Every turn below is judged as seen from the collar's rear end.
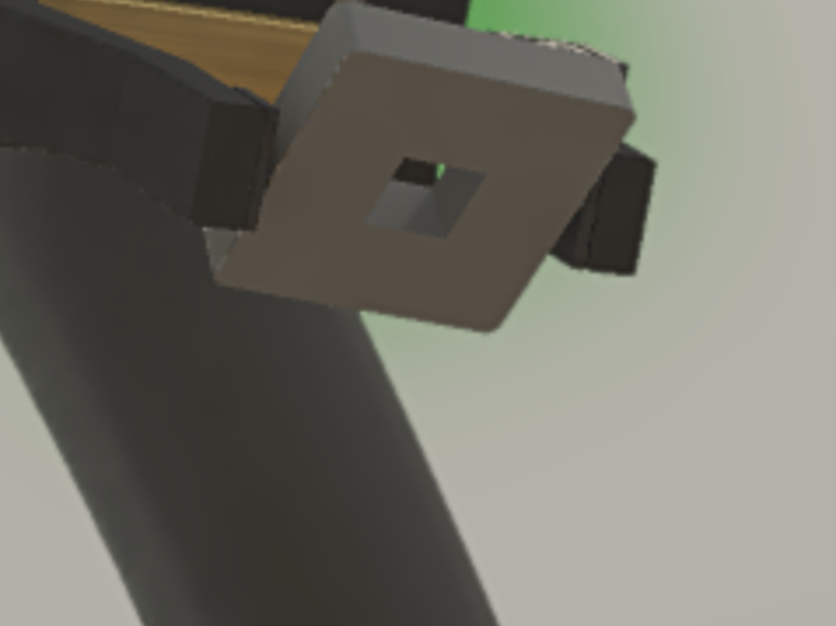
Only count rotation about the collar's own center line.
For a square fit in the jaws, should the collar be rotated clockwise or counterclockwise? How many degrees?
clockwise, 5°
